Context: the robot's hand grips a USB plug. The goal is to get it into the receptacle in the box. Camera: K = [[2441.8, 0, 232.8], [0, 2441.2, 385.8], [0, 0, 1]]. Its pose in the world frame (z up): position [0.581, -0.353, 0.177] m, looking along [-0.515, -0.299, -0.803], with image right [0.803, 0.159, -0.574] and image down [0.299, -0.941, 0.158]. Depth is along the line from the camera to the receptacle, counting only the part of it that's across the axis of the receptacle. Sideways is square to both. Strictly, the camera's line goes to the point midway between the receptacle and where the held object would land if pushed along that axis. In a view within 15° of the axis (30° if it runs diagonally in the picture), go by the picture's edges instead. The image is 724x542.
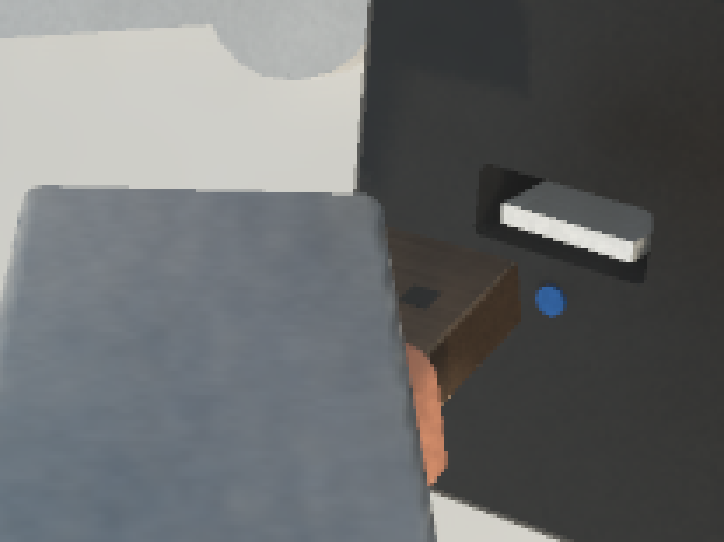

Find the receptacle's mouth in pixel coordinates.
(561, 223)
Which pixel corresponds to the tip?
(436, 266)
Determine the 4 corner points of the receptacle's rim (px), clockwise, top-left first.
(481, 161), (654, 212), (643, 286), (473, 233)
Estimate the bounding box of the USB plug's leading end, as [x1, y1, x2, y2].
[350, 213, 524, 320]
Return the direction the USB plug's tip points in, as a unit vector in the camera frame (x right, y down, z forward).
[0.58, -0.55, 0.60]
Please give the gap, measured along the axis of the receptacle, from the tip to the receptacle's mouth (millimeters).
11.7 mm
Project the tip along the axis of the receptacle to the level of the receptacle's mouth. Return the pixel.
(533, 212)
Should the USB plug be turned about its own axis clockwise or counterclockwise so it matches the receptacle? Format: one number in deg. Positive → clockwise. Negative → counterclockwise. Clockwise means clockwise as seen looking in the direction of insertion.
2
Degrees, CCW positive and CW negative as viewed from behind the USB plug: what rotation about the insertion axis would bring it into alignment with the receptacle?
-2°
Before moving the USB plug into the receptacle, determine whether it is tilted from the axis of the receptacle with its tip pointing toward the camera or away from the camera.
toward
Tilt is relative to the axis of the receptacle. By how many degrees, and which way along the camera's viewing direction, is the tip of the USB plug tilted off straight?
9° toward the camera
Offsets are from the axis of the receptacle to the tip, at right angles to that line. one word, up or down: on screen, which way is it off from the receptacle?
up
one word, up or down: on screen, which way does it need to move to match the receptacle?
down
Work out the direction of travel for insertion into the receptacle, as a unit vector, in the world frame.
[0.00, 0.19, -0.98]
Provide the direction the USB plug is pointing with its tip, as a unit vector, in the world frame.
[-0.01, 0.43, -0.90]
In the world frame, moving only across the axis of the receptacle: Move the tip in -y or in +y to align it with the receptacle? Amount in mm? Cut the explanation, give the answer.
-y, 0.1 mm
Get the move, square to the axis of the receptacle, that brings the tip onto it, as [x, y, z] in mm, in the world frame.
[2.1, -0.1, 0.0]
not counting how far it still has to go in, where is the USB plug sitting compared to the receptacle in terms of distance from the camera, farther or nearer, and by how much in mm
farther, 1.5 mm
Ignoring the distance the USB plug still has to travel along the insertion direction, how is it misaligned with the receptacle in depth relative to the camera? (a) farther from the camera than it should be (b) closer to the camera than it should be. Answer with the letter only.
a
